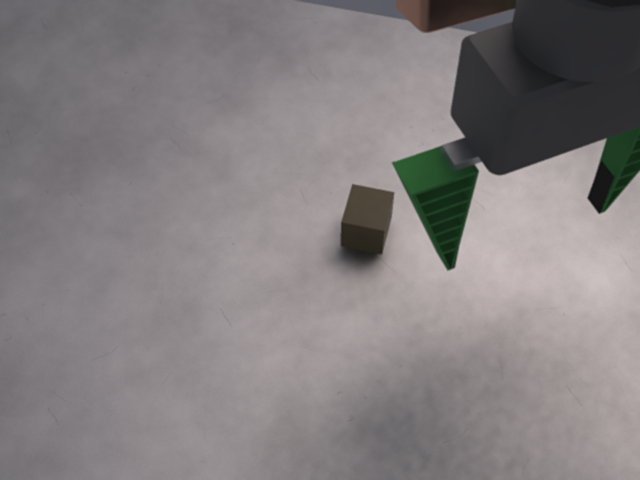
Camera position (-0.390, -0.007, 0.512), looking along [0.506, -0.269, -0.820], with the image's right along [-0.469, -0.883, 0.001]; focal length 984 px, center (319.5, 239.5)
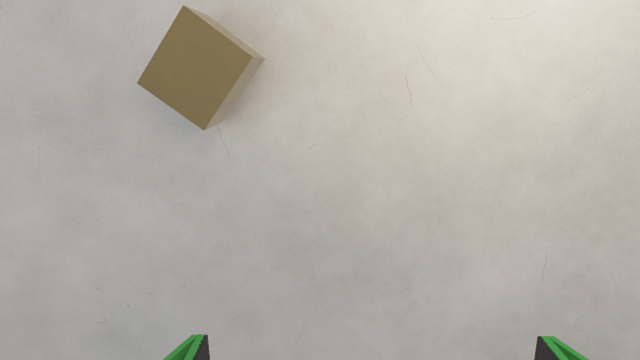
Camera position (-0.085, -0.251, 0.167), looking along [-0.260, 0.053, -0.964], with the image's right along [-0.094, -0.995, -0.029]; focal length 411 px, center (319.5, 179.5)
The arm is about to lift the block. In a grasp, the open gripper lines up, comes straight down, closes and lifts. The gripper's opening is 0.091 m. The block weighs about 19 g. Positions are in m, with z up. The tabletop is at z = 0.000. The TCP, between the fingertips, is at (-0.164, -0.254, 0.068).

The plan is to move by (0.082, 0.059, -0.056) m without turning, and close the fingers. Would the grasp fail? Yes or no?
No
